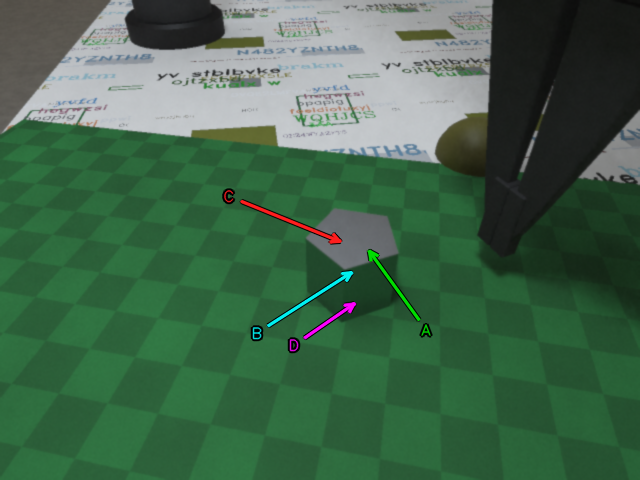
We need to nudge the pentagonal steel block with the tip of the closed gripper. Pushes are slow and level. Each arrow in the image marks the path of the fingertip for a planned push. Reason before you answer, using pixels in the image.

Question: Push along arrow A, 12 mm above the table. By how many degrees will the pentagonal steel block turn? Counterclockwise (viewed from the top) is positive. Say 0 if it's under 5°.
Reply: Center of mass: (351, 263)
Path: (418, 319) to (369, 251)
Looking along the push, its line passes 11 mm right of the center of mass.
Pushing on the right turns it counterclockwise.
Answer: 64
